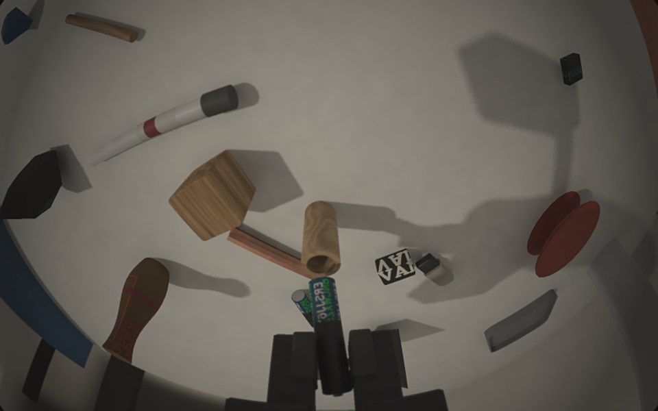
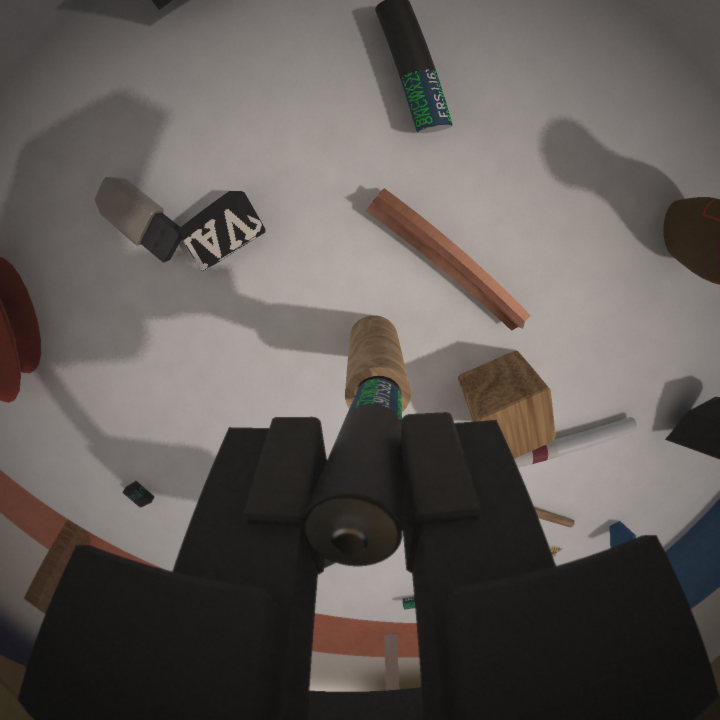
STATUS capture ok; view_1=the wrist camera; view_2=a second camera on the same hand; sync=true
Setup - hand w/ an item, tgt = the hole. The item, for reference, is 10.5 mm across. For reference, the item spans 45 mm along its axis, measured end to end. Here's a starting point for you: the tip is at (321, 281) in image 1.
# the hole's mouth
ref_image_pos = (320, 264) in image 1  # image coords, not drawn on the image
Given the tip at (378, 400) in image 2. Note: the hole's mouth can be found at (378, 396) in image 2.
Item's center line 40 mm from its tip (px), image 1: (336, 382)
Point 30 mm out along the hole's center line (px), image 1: (321, 332)
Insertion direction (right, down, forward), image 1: [-0.03, -0.57, 0.82]
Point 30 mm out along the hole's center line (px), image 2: (384, 493)
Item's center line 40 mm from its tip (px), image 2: (355, 512)
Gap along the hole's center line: 6 mm
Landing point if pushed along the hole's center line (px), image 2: (377, 385)
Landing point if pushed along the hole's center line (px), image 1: (321, 269)

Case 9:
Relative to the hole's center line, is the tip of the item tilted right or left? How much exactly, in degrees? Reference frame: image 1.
Left, 6°

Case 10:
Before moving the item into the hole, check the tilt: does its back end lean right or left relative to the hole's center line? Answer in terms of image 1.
Right

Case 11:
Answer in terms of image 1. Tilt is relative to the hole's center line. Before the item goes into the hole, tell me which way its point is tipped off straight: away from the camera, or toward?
Toward

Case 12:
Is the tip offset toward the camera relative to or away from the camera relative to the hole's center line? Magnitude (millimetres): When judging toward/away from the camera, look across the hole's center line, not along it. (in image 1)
Away, 3 mm

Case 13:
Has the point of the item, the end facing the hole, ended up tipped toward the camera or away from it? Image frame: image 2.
Away from it
